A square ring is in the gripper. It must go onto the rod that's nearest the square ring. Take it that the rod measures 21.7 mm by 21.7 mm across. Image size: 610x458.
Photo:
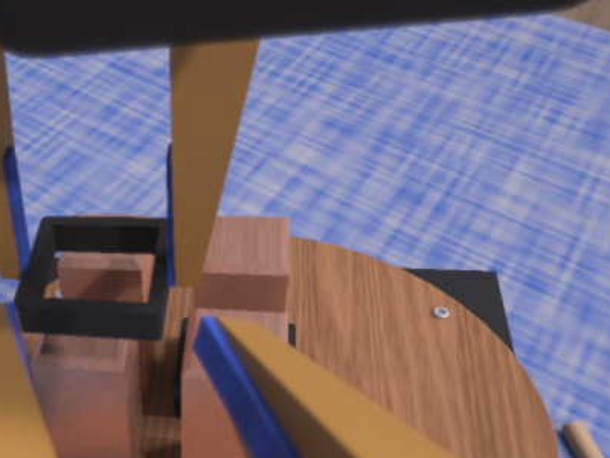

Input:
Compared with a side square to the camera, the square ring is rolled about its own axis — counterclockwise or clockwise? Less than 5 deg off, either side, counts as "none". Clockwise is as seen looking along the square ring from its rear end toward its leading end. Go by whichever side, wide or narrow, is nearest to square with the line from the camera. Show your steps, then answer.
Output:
Across its leading end, its midline runs from [33, 285] to [169, 291]
Square to the camera, that would run from [32, 295] to [169, 281]
So it's rolled about 12° clockwise
Answer: clockwise
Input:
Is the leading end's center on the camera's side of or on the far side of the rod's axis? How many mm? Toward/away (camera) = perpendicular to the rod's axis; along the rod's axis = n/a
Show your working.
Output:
Leading end at [99, 288], rod at [83, 328]
Gap along the axis ≈ 6.5 mm
Pushed straight on, it lands at [101, 308]
Its miss has a component of 18.6 px away from the camera
Scale that way ≈ 2.96 px/mm
Offset = 18.6 / 2.96 = 6.3 mm
Answer: 6.3 mm to the far side
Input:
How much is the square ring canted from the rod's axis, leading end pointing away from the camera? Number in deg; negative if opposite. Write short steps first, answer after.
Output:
Leading end at [99, 288]
10 mm back along its center line: [96, 257]
If it were straight, that would be at [96, 257]
The difference has a component of 0.0 px towards the camera
At about 2.88 px/mm, that's 0.0 / 2.88 = 0.0 mm
Its rear end leans asin(0.0 / 10) = 0° that way
Answer: 0
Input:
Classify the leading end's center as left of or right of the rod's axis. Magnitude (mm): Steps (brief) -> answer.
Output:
Leading end at [99, 288], rod at [83, 328]
Gap along the axis ≈ 6.5 mm
Pushed straight on, it lands at [101, 308]
Its miss has a component of 20.5 px right
Scale that way ≈ 4.23 px/mm
Offset = 20.5 / 4.23 = 4.8 mm
Answer: 4.8 mm right
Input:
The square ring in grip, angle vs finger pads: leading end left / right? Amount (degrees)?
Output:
0 deg
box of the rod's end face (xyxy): [39, 301, 125, 359]
